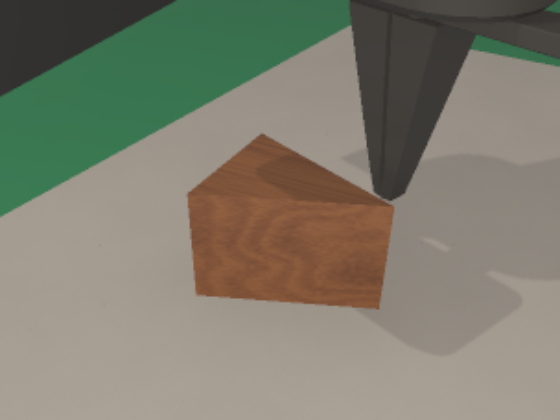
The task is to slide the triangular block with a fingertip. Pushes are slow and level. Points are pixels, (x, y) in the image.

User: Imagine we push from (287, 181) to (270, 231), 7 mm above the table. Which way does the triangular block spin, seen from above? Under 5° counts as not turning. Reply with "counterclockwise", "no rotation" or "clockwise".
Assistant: counterclockwise
